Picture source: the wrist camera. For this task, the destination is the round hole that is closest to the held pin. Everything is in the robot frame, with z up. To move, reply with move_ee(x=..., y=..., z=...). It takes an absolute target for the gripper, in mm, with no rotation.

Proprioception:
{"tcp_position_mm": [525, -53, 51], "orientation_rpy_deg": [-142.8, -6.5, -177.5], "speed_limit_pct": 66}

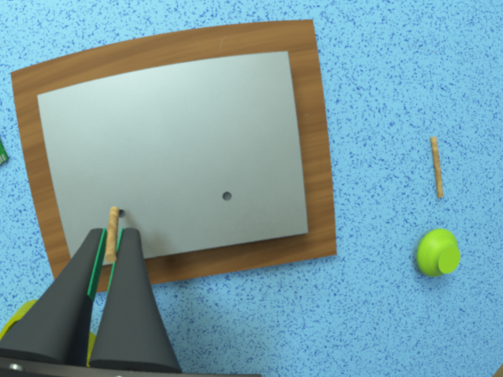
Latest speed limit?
66%
